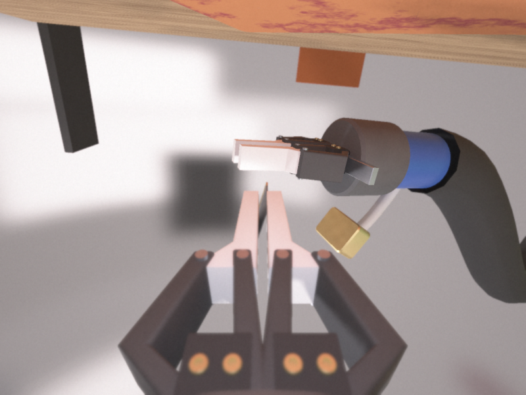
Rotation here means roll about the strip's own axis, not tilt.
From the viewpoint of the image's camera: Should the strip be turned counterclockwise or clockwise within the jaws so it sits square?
Counterclockwise
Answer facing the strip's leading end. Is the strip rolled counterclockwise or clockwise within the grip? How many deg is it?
Counterclockwise, 15°
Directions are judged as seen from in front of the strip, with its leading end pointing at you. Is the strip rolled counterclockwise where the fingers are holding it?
Yes
